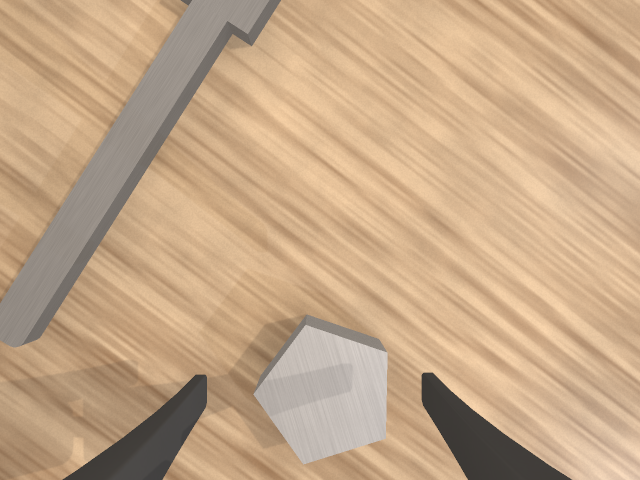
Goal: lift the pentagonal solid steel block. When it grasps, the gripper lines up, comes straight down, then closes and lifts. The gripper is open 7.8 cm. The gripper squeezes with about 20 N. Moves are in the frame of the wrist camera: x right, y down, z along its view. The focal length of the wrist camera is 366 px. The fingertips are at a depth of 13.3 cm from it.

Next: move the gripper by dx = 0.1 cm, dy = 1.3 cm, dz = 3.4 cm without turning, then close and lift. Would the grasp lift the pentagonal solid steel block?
Yes.

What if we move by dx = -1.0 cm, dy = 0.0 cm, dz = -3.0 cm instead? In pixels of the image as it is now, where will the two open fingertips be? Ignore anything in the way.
[138, 433] and [416, 430]

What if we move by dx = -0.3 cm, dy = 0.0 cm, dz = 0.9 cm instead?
[207, 379] and [408, 378]
